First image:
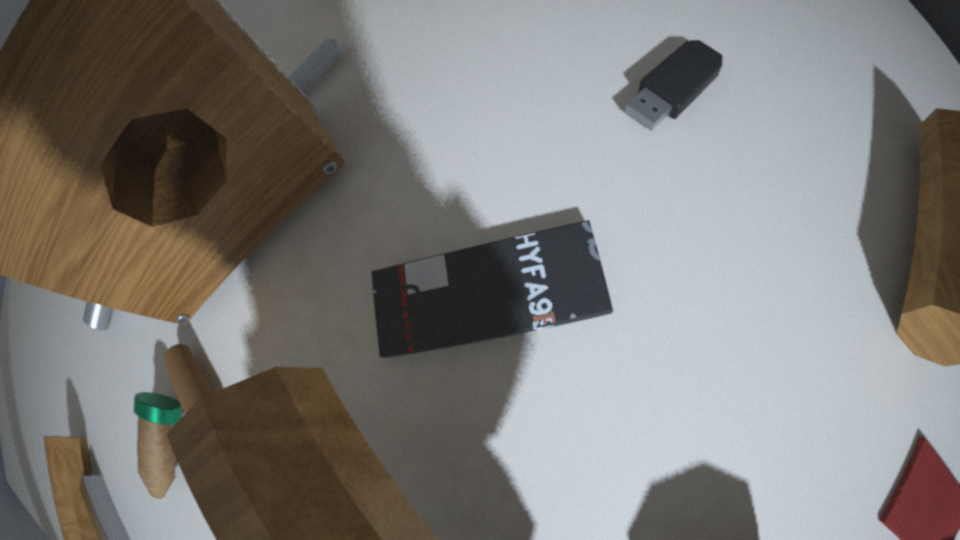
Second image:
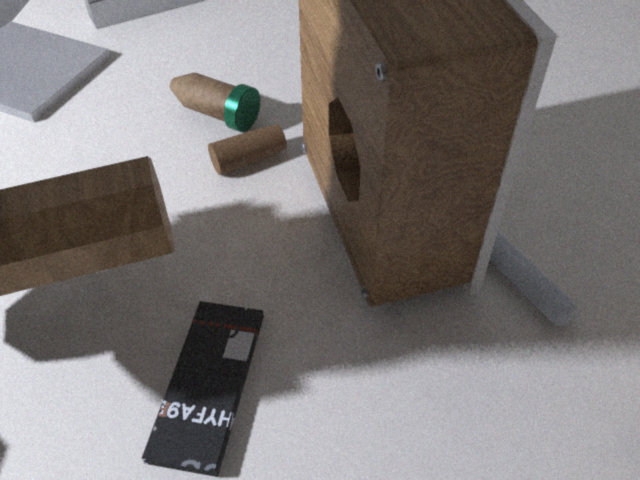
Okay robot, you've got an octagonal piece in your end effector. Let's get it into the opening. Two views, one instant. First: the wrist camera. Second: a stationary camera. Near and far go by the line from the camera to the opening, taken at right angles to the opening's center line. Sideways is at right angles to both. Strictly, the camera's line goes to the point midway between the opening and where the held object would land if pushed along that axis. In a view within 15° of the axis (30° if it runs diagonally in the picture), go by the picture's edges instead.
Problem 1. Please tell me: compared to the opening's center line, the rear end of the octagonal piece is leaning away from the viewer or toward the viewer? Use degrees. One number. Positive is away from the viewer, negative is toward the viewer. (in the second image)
1
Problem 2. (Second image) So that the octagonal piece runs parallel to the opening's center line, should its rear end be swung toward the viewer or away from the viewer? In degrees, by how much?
toward, 1°
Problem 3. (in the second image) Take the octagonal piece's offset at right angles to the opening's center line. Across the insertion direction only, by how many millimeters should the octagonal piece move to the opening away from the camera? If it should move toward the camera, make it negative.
-11 mm
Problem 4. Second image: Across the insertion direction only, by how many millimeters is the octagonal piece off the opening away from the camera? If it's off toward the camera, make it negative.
+11 mm
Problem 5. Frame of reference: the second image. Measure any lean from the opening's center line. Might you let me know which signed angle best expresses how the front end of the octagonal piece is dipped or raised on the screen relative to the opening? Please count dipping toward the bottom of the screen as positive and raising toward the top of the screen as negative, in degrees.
-2°
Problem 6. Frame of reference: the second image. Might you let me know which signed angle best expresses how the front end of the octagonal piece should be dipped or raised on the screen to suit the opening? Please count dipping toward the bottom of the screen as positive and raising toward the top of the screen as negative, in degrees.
+2°
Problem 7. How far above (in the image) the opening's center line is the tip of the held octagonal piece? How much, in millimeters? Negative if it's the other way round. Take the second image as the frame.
-6
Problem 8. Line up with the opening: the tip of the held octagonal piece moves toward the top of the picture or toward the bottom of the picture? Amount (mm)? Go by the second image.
up, 6 mm
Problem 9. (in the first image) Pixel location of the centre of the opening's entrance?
[165, 172]
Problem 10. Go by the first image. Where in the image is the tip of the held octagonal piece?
[248, 411]
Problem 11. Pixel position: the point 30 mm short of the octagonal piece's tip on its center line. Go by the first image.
[318, 533]
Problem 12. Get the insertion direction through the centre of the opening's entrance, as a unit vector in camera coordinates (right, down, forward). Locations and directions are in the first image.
[-0.58, -0.75, 0.33]
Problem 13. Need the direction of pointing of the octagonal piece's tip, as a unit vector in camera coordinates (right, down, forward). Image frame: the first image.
[-0.59, -0.75, 0.30]
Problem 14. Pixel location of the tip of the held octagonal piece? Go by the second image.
[161, 204]
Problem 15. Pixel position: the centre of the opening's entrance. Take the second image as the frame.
[343, 151]
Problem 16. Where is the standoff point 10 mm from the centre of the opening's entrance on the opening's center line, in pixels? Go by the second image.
[319, 156]
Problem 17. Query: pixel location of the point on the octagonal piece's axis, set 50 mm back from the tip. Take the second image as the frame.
[30, 235]
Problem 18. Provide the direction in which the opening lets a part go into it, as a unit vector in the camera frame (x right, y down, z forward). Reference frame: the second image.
[0.96, -0.22, 0.18]
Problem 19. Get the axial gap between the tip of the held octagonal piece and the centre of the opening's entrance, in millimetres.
73 mm
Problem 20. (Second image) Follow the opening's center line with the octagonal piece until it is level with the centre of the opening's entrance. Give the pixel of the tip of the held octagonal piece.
[340, 168]
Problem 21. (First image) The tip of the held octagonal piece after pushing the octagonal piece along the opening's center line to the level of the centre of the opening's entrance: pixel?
[187, 196]
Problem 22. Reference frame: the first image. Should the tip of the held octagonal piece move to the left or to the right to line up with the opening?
left
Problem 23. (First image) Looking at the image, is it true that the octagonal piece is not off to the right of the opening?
No
